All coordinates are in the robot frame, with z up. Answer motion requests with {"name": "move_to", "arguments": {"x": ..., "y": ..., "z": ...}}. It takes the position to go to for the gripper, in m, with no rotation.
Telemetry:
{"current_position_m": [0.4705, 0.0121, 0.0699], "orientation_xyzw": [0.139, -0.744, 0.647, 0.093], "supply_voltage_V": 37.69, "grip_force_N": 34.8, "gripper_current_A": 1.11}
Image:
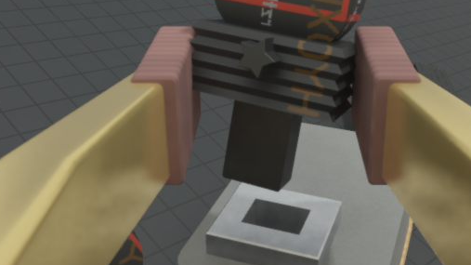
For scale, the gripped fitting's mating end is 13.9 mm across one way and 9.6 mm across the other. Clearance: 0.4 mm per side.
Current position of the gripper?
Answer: [0.4705, 0.0121, 0.0699]
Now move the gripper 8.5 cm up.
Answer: {"name": "move_to", "arguments": {"x": 0.4705, "y": 0.0121, "z": 0.1549}}
